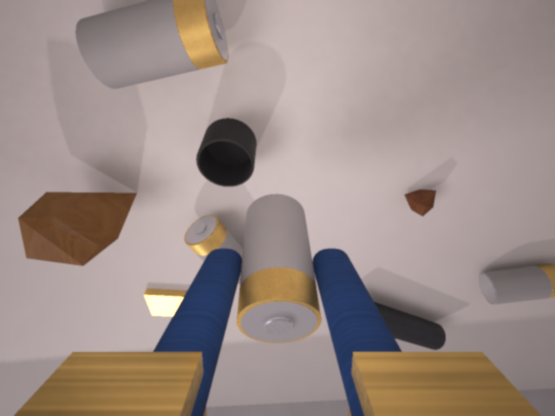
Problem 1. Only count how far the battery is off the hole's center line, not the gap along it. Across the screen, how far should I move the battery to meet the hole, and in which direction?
26.0 mm to the left
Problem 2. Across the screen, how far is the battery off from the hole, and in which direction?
26.0 mm to the right
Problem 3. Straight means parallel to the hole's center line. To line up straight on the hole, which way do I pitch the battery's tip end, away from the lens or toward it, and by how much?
Toward the lens, 4°
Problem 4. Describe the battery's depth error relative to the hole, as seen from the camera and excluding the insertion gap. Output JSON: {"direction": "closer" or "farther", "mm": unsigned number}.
{"direction": "farther", "mm": 3.4}
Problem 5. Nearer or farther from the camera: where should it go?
nearer
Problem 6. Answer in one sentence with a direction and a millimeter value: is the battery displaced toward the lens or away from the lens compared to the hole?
It is displaced 3.4 mm away from the lens.
